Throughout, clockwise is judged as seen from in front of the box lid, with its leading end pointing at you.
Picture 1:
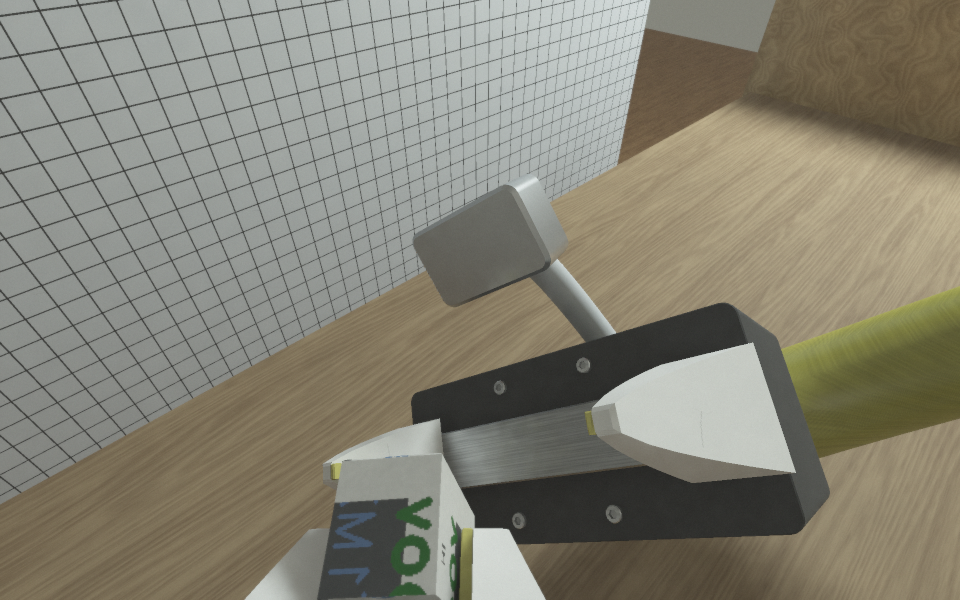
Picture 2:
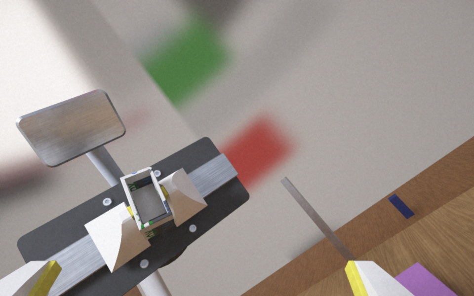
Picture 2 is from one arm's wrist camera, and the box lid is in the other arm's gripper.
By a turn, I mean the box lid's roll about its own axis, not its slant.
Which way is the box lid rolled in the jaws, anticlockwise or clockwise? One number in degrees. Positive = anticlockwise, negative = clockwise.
-9
